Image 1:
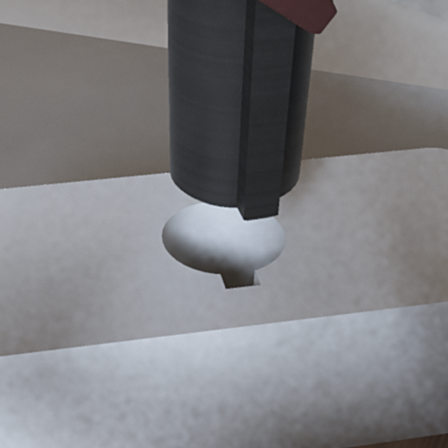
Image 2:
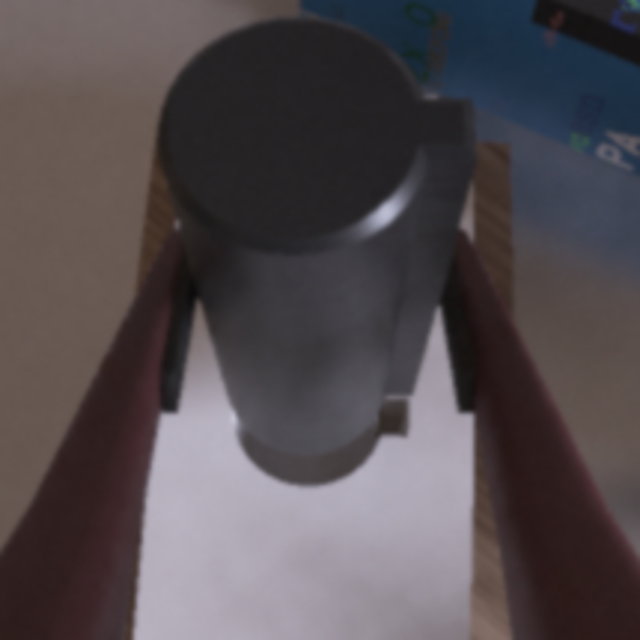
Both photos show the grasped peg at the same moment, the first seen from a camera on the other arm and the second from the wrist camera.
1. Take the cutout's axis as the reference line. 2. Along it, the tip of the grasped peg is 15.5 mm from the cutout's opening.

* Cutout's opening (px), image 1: [223, 235]
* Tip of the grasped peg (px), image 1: [234, 174]
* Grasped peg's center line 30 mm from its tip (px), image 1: [240, 38]
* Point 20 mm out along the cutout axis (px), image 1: [227, 158]
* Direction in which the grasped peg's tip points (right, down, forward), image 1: [0.02, 0.73, 0.68]
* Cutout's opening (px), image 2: [308, 412]
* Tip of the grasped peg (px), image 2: [305, 378]
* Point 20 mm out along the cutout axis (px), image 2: [307, 380]
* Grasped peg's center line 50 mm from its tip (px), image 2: [300, 267]
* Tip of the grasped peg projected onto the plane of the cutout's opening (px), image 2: [306, 403]
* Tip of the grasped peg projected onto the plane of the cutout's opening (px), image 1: [230, 233]
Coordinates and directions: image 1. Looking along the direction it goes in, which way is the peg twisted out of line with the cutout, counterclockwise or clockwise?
It's twisted 3° counterclockwise out of line.
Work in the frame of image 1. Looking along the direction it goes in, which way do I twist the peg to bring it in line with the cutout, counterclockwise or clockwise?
Twist it 3° clockwise.
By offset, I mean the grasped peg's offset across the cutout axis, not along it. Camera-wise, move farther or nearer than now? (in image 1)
Nearer
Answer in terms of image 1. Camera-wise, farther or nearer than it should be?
Farther
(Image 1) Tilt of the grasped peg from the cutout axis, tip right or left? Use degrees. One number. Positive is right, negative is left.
1
